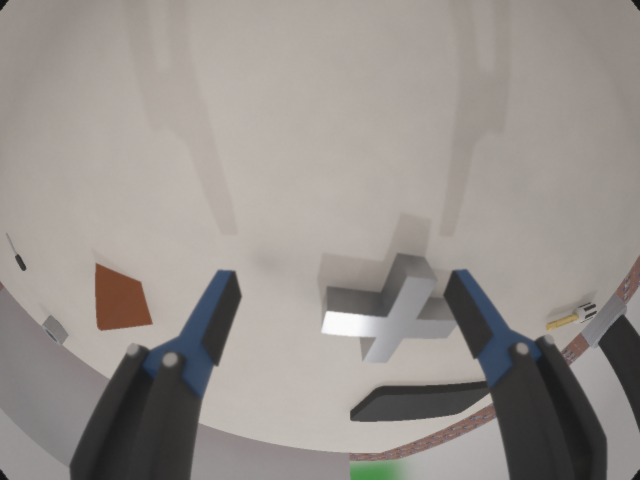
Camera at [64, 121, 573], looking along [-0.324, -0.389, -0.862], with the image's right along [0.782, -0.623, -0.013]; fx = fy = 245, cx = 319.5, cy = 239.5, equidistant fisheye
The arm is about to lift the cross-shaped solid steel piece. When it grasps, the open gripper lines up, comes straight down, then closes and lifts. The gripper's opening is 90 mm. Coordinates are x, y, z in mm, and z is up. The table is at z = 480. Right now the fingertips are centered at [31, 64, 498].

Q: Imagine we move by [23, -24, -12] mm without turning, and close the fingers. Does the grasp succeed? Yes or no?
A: Yes

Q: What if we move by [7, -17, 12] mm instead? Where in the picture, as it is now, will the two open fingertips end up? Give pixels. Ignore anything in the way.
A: [274, 321] and [479, 312]

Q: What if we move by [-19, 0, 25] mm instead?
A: [195, 343] and [425, 348]
